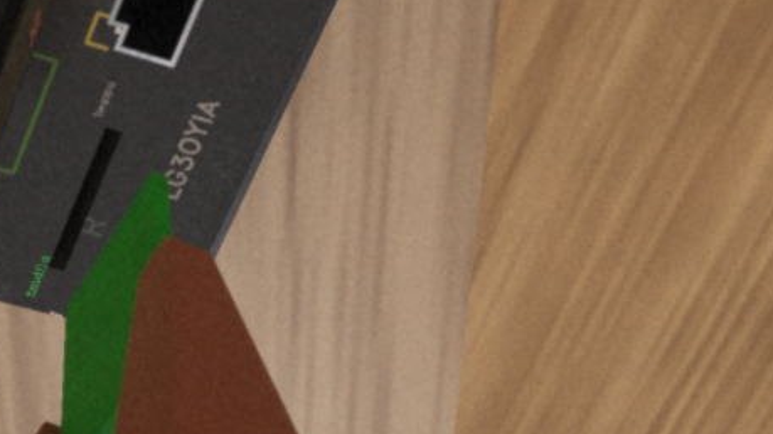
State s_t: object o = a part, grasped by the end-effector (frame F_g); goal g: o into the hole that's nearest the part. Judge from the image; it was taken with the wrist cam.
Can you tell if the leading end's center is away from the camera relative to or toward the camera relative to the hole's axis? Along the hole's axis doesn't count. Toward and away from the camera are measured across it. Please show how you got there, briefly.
Leading end at (115, 244), hole at (84, 201)
Gap along the axis ≈ 21.2 mm
Pushed straight in, it lands at (105, 158)
Its miss has a component of 40.5 px toward the camera
Scale that way ≈ 6.08 px/mm
Offset = 40.5 / 6.08 = 6.7 mm
Answer: toward
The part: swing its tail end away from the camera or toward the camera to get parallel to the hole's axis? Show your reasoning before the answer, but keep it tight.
If it were straight, the part would be seen about 34° from end-on
It's seen about 36° from end-on
Its tail end leans 36 - 34 = 2° away from the camera, so its leading end points toward the camera
Answer: toward
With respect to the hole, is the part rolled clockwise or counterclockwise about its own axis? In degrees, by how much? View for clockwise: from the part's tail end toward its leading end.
clockwise, 7°
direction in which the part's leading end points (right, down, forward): [0.00, -0.49, 0.87]
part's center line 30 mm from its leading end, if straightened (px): (134, 401)
